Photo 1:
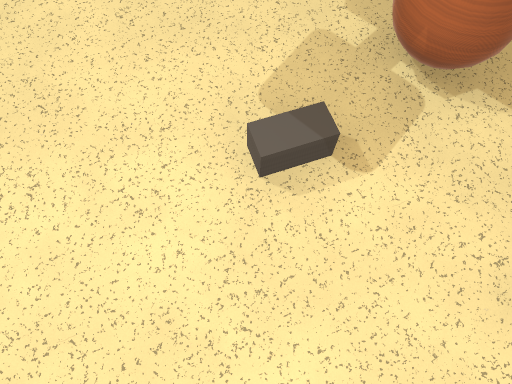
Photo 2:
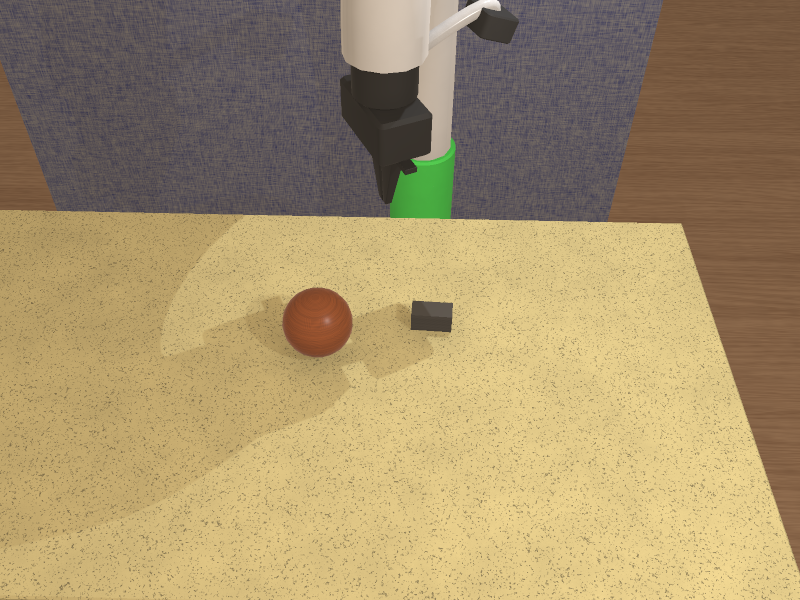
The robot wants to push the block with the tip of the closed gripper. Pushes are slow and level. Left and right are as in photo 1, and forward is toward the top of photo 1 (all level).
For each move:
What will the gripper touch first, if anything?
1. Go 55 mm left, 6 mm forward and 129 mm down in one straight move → The block
